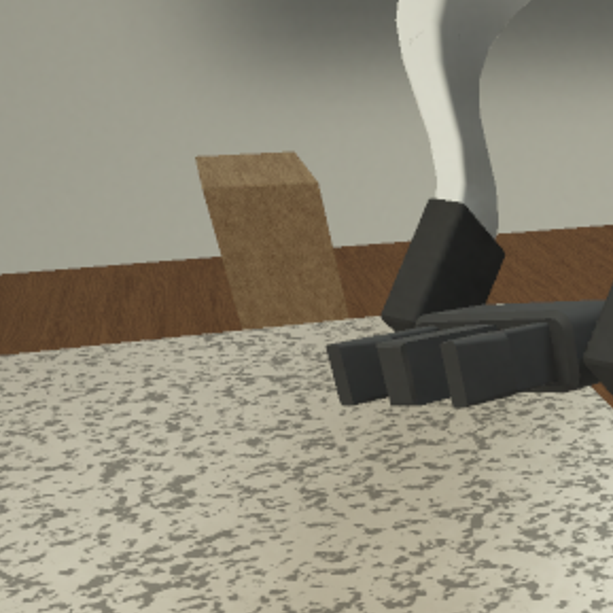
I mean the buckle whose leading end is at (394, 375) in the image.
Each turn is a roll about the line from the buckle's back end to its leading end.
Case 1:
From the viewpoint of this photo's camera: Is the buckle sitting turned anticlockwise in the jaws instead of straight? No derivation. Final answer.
yes

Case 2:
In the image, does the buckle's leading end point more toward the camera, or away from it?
toward
